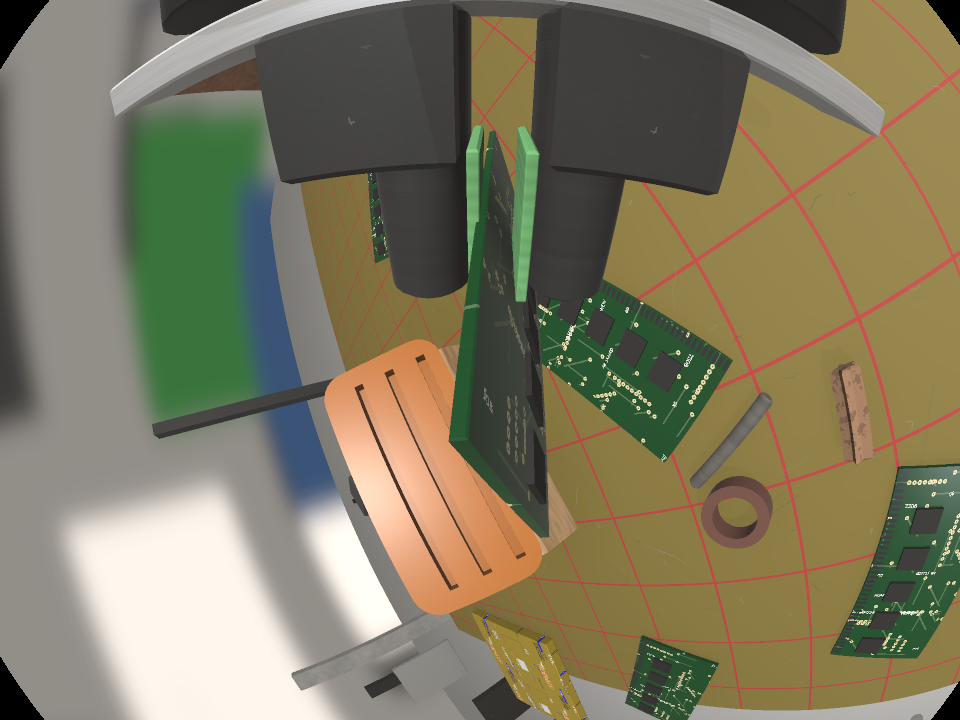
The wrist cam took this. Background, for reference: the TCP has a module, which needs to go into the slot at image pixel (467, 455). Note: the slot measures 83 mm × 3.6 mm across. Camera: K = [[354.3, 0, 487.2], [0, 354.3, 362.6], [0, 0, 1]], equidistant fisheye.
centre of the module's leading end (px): [538, 360]
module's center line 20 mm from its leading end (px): [519, 298]
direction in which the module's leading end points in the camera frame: [0.29, 0.60, 0.75]
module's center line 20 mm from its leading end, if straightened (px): [554, 324]

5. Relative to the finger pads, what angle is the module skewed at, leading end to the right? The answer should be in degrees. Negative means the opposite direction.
17.5

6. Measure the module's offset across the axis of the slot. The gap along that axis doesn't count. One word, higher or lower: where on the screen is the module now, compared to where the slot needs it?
higher

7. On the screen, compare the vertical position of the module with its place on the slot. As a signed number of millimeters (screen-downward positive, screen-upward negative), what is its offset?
-19 mm

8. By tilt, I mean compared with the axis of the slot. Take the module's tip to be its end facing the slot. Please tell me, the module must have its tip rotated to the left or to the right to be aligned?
To the left.

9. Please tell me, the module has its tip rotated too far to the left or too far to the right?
Too far to the right.

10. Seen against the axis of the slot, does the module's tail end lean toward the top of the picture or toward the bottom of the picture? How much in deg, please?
19.1° up

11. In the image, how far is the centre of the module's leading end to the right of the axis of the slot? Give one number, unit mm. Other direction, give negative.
18

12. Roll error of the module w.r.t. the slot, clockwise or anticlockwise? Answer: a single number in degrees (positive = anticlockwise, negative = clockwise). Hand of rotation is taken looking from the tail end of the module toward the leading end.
-26.8
